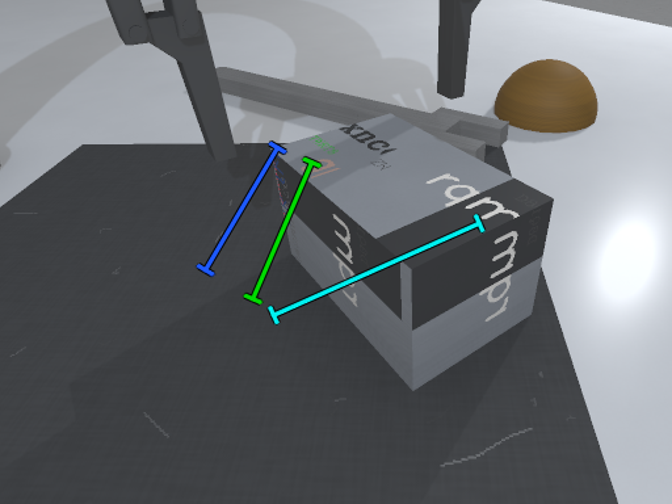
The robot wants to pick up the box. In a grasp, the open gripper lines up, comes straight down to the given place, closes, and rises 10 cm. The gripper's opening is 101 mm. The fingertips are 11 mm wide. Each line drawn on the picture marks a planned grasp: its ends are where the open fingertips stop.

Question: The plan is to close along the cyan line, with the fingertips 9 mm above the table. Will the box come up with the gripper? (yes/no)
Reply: yes
